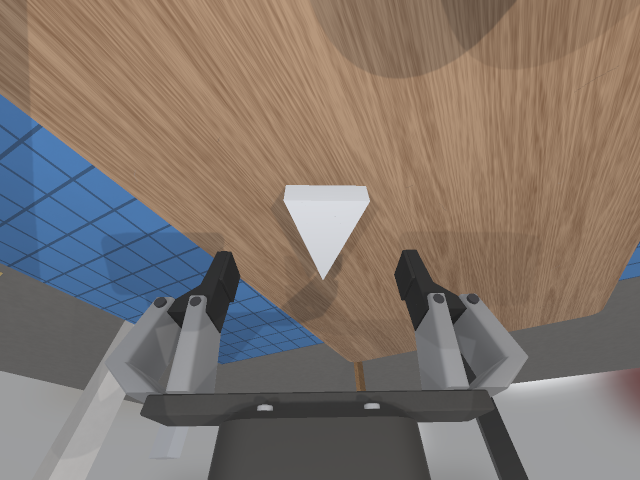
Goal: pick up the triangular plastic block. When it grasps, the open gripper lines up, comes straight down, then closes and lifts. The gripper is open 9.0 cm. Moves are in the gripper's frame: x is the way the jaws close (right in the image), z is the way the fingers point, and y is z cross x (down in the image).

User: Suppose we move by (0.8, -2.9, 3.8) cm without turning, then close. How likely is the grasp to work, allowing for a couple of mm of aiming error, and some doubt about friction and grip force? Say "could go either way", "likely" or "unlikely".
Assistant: could go either way
